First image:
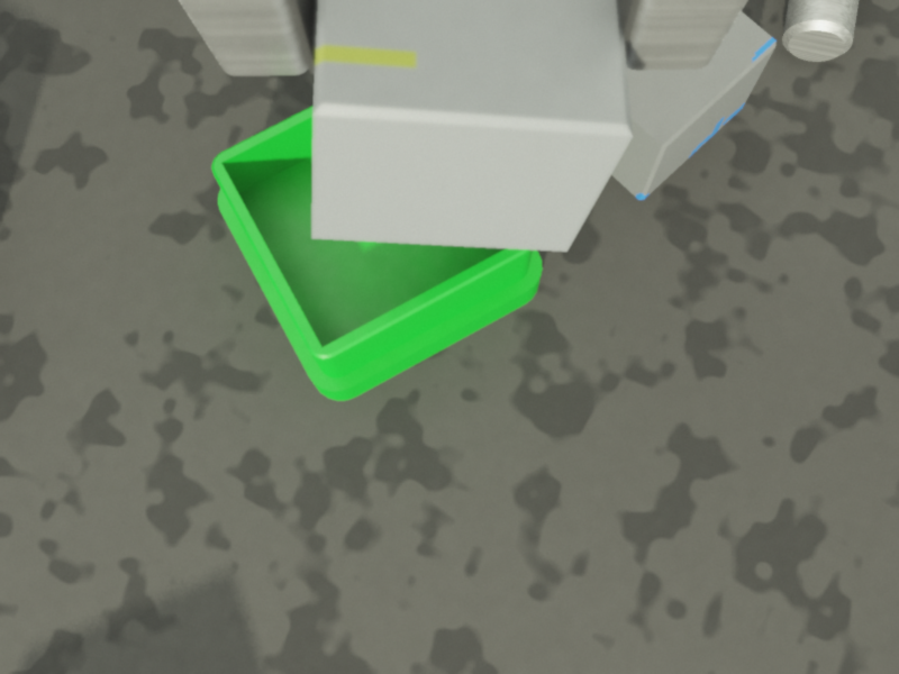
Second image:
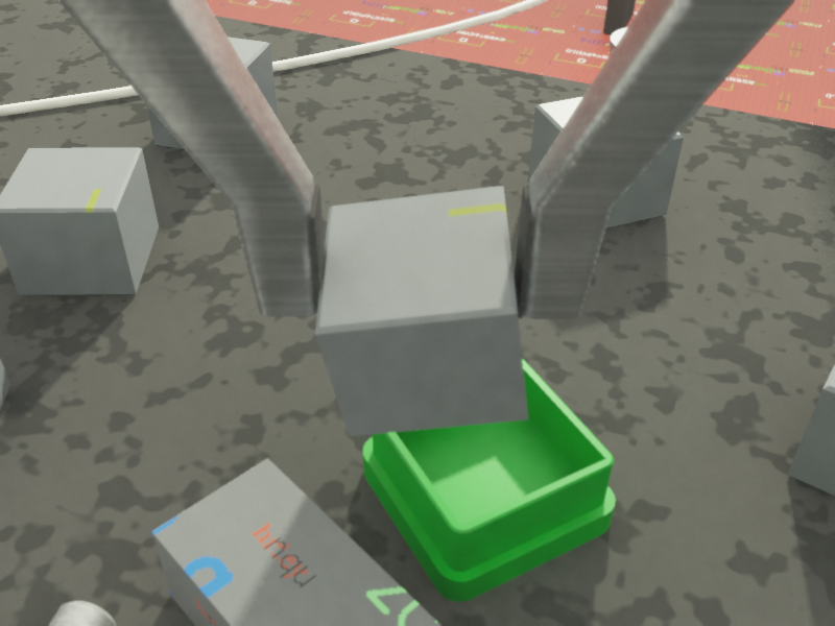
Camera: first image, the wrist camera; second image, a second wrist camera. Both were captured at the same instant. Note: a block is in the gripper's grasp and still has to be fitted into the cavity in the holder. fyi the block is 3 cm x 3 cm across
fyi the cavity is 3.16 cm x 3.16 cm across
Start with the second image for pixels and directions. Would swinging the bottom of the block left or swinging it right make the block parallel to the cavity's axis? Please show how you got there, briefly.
Bottom at (437, 363)
20 mm back along its center line: (420, 283)
If it were straight, that would be at (439, 274)
The difference has a component of 18.1 px left
At about 6.1 px/mm, that's 18.1 / 6.1 = 3.0 mm
Its back end leans asin(3.0 / 20) = 9° that way, so its bottom points right
Final answer: left
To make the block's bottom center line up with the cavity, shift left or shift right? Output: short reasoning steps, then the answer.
Bottom at (437, 363), cavity at (489, 433)
Gap along the axis ≈ 18.5 mm
Pushed straight in, it lands at (435, 433)
Its miss has a component of 54.3 px left
Scale that way ≈ 5.22 px/mm
Offset = 54.3 / 5.22 = 10.4 mm
Final answer: right
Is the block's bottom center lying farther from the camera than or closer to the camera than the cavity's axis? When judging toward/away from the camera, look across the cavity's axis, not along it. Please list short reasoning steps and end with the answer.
The second image: bottom at (437, 363), cavity at (489, 433)
The first image: bottom at (439, 137), cavity at (370, 200)
Let g be the gap along the axis, d the offset away from the second image's camera, and s the offset to the right in the second image
s ≈ -10.4 mm
In the second image it looks 11.4 mm out along the axis: 0.67 g + 0.74 d + 0.03 s = 11.4
In the first image it looks 5.5 mm out along the axis: 0.41 g - 0.87 d + 0.28 s = 5.5
Solving: g = 18.5 mm, d = -0.9 mm
Final answer: closer
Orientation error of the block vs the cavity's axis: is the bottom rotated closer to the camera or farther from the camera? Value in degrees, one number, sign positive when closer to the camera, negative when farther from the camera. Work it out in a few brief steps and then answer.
If it were straight, the block would be seen about 47° from end-on
It's seen about 42° from end-on
Its back end leans 47 - 42 = 5° closer to the camera, so its bottom points farther from the camera
Final answer: -5
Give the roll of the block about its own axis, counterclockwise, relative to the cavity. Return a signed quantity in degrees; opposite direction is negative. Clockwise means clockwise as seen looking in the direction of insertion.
-29
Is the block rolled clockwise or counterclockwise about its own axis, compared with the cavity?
clockwise
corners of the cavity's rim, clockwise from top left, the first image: (221, 162), (414, 64), (523, 239), (322, 347)
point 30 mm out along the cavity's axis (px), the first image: (343, 92)
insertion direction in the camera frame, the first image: [0.02, 0.27, 0.96]
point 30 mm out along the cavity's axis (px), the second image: (499, 314)
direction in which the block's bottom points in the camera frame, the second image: [0.15, 0.69, 0.70]
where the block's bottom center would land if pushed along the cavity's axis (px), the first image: (443, 198)
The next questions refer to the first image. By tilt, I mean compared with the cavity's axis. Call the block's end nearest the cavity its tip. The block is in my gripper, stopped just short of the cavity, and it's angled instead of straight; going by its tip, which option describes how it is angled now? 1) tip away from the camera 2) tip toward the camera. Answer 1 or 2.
2
